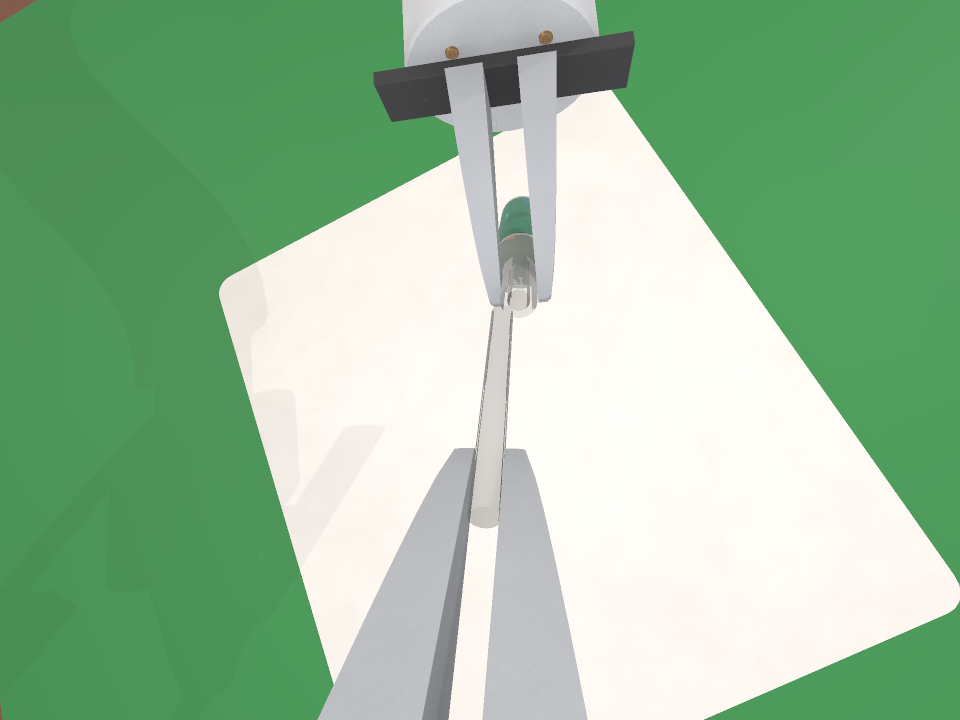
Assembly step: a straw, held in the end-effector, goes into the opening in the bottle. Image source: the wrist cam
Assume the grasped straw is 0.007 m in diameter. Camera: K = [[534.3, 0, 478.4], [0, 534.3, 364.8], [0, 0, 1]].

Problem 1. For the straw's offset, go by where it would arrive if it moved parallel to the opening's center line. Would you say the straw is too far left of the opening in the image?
Yes
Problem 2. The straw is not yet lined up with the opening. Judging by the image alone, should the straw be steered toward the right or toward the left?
Toward the right
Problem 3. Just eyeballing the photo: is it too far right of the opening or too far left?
It's too far left.
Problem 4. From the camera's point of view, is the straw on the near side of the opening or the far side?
The far side.
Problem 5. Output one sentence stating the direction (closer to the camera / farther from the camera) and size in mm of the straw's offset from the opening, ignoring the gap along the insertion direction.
The straw is 1 mm farther from the camera.
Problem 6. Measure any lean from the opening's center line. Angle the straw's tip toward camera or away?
away
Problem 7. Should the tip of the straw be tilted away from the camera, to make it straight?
Yes
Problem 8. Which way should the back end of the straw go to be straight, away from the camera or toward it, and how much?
Toward the camera, 9 degrees.
